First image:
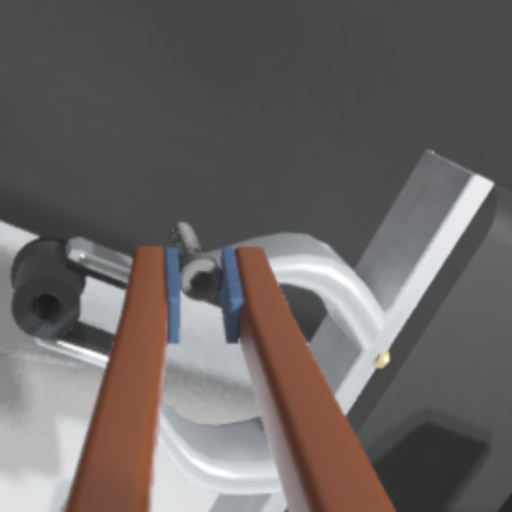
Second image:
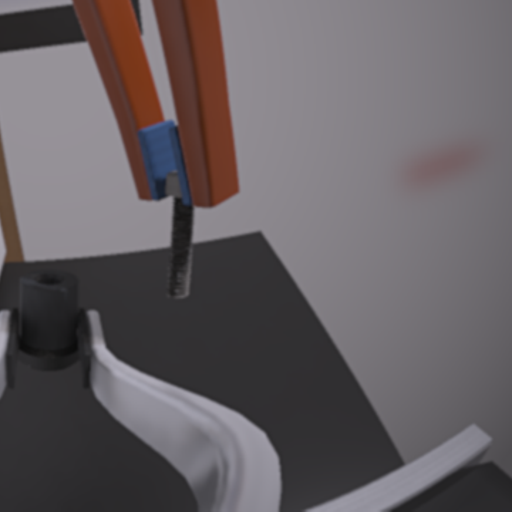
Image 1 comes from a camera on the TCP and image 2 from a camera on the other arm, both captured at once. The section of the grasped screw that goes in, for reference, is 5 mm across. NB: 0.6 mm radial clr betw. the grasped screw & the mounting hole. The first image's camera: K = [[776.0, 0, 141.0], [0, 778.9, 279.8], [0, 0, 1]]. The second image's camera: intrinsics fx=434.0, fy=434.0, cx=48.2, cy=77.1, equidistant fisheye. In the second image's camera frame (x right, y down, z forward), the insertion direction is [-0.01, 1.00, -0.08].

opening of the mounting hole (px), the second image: (49, 279)
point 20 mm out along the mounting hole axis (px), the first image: (42, 350)
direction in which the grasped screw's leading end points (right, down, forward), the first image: [-0.08, -0.36, 0.93]
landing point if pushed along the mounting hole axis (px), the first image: (179, 229)
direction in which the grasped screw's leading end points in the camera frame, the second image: [-0.01, 1.00, -0.08]
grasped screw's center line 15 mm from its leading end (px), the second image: (182, 229)
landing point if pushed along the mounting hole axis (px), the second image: (176, 305)
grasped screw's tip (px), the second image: (177, 294)
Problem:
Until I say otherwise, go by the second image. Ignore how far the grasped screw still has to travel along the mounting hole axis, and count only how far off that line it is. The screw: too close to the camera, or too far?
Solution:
Too close
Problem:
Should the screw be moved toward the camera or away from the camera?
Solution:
away from the camera
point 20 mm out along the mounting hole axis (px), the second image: (50, 203)
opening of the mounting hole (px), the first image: (46, 308)
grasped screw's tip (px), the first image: (181, 233)
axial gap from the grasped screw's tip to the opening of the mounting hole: 3 mm
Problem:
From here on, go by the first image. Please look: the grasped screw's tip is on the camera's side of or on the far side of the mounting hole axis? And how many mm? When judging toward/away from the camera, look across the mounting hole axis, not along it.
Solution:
14 mm to the camera's side
